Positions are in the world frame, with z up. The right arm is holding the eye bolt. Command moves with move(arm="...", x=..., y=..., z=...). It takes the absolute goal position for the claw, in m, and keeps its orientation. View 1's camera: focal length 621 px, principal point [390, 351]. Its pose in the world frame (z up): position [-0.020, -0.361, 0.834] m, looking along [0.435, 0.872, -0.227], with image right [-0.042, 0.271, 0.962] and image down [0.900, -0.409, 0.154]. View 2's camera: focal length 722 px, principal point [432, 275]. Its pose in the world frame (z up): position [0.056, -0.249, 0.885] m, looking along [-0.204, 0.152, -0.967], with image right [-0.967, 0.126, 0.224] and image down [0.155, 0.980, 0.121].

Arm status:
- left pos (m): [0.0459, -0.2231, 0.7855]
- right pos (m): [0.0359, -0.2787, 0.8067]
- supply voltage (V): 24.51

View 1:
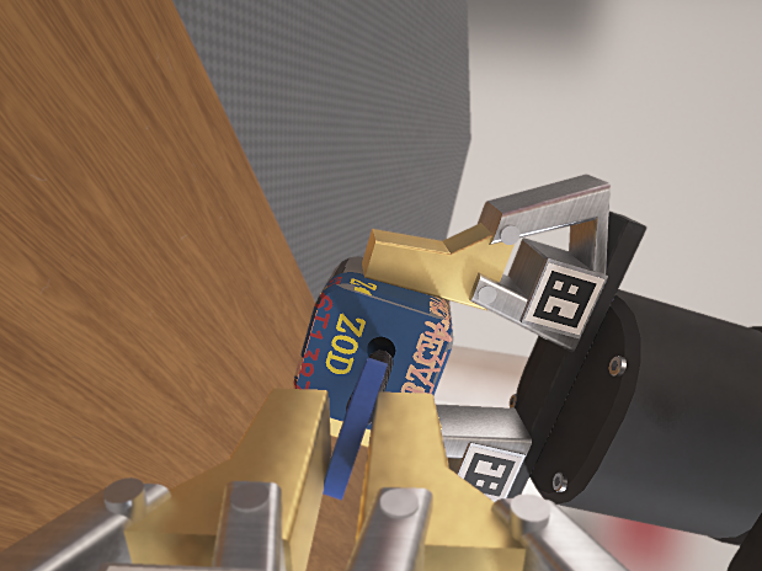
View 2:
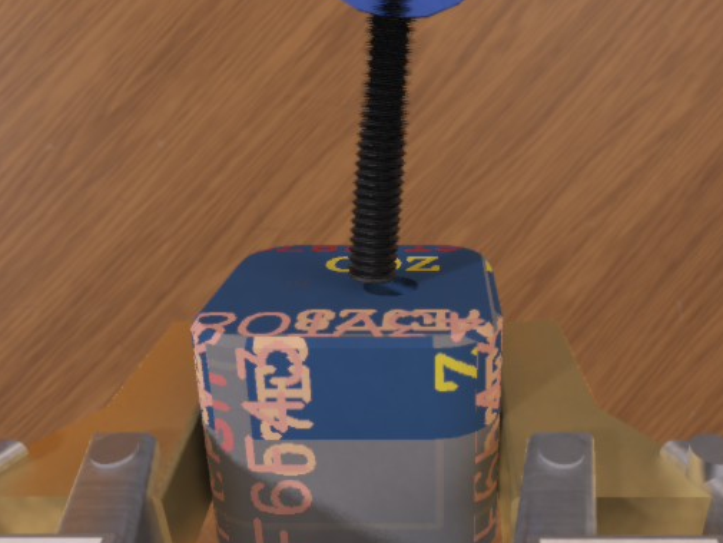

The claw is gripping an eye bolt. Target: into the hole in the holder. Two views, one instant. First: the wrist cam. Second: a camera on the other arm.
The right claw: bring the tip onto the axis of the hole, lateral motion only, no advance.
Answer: move(arm="right", x=0.0335, y=-0.2786, z=0.8065)
